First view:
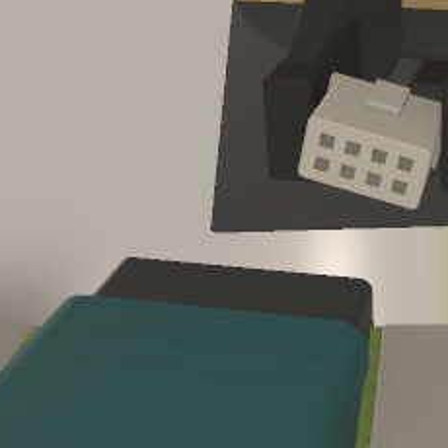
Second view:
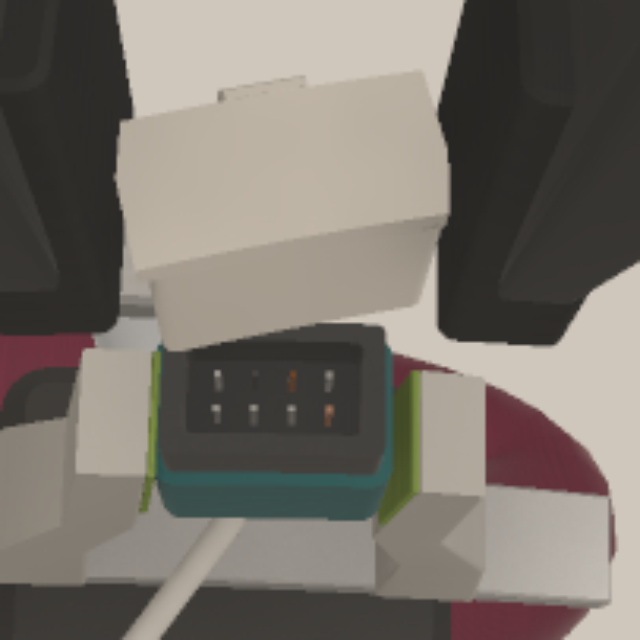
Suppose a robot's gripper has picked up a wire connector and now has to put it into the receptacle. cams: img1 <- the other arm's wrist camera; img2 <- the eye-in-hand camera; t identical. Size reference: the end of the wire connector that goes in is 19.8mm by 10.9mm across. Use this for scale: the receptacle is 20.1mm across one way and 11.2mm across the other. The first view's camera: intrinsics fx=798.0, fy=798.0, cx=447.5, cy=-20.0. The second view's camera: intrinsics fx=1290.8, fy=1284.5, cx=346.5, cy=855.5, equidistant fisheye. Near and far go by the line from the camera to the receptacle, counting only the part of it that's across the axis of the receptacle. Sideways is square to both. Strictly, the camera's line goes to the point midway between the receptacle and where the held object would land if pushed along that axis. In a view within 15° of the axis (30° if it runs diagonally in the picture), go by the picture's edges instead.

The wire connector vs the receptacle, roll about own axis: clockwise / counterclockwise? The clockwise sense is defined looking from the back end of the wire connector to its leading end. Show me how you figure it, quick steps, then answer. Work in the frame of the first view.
Across its leading end, its midline runs from (302, 146) to (424, 182)
Matched to the receptacle, that would run from (301, 159) to (426, 168)
So it's rolled about 14° counterclockwise
Final answer: Counterclockwise
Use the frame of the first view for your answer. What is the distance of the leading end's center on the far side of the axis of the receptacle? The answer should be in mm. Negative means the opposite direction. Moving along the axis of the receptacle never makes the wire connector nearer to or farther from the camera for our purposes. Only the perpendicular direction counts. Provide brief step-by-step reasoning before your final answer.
The first view: leading end at (363, 164), receptacle at (248, 338)
The second view: leading end at (279, 266), receptacle at (273, 386)
Let g be the gap along the axis, d the offset away from the first view's camera, and s the offset to the right in the first view
s ≈ 2.6 mm
In the first view it looks 28.5 mm out along the axis: 0.71 g - 0.7 d + 0.01 s = 28.5
In the second view it looks 9.4 mm out along the axis: 0.34 g - 0.85 d - 0.41 s = 9.4
Solving: g = 46.2 mm, d = 6.2 mm
Final answer: 6.2
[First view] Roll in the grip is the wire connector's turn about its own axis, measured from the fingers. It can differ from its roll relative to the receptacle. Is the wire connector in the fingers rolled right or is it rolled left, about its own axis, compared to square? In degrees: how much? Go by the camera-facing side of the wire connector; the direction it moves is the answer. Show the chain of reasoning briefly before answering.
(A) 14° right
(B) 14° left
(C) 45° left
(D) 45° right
Across its leading end, its midline runs from (302, 146) to (424, 182)
Square in the fingers, that would run from (301, 159) to (426, 168)
So it's rolled about 14° right
Final answer: A
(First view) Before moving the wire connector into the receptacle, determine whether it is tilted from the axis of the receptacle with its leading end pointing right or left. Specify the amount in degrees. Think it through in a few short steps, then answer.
Leading end at (363, 164)
10 mm back along its center line: (377, 134)
If it were straight, that would be at (377, 134)
The difference has a component of 0.0 px right
At about 6.01 px/mm, that's 0.0 / 6.01 = 0.0 mm
Its back end leans asin(0.0 / 10) = 0° that way
Final answer: 0°
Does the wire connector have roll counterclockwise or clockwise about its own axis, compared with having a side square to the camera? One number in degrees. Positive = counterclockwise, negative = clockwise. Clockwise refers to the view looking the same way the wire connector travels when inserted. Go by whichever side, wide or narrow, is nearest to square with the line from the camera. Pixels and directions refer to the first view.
-11
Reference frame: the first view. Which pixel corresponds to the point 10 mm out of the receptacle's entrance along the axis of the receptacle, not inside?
(283, 274)
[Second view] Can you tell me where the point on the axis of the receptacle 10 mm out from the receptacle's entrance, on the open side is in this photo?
(274, 354)
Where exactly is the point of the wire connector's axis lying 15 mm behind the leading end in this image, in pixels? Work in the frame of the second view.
(282, 172)
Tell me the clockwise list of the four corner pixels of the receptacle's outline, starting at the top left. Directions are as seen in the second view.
(184, 339), (364, 343), (363, 435), (180, 432)
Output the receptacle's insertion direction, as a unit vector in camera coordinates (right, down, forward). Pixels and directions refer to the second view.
[-0.06, -0.02, 1.00]
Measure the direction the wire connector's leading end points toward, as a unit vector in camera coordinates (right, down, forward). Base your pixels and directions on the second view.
[-0.06, -0.02, 1.00]
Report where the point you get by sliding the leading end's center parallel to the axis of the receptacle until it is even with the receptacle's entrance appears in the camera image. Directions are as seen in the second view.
(275, 442)
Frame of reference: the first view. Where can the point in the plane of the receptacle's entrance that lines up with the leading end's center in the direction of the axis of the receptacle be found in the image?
(250, 393)
